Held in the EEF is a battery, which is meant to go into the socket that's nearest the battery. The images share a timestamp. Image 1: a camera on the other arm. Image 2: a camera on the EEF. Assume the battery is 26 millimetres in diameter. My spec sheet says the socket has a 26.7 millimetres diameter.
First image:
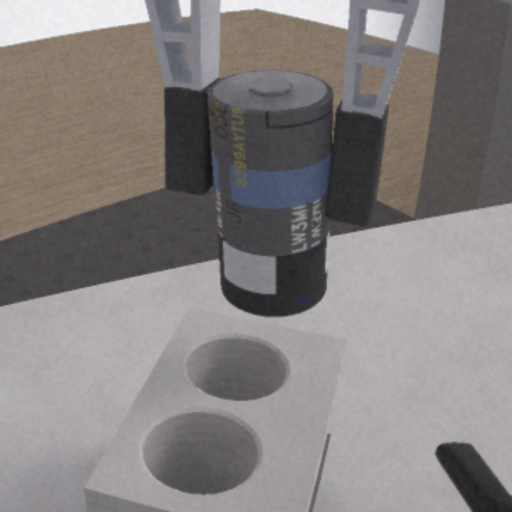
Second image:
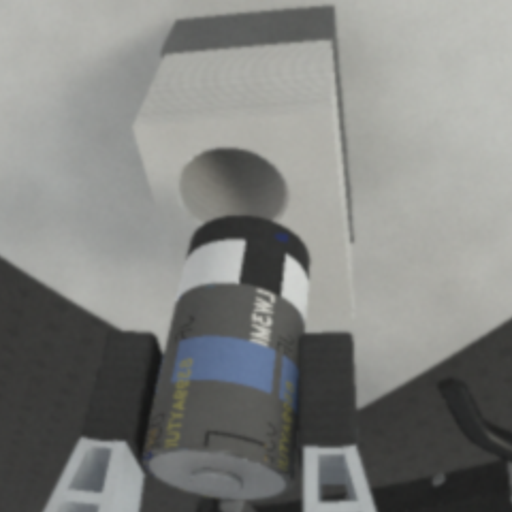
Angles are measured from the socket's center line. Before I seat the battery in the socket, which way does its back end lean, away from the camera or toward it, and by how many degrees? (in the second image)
Away from the camera, by 7 degrees.
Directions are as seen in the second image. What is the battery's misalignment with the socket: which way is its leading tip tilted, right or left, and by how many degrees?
Right, 2 degrees
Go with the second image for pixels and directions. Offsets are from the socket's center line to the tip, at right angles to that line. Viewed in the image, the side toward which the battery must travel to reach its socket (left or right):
Left
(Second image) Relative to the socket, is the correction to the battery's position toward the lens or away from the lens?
Away from the lens
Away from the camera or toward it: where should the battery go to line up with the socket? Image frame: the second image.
Away from it
